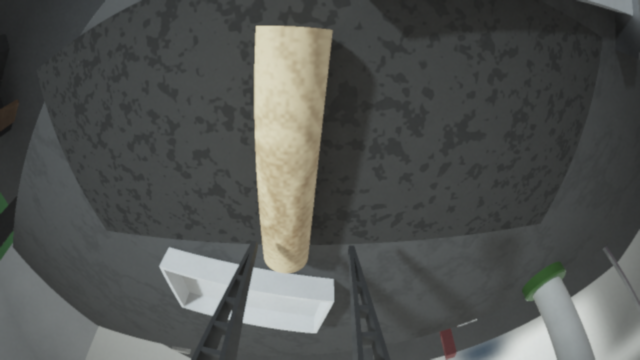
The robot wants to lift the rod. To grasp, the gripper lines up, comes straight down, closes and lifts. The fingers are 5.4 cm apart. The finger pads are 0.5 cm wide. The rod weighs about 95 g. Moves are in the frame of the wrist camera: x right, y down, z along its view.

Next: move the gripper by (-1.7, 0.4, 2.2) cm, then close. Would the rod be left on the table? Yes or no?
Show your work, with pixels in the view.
Open fingertips: (241, 240) and (318, 245)
Their height above the table: 3.1 cm
Way in: clear.
The fingers overlap it by 0.5 cm from their tips.
They meet a corner or a slope.
That's too steep for friction to hold.
Answer: Yes

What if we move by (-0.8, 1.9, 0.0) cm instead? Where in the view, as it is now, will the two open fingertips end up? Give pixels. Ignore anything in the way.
(246, 271) and (334, 277)

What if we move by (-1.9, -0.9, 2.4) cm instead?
(240, 220) and (316, 225)
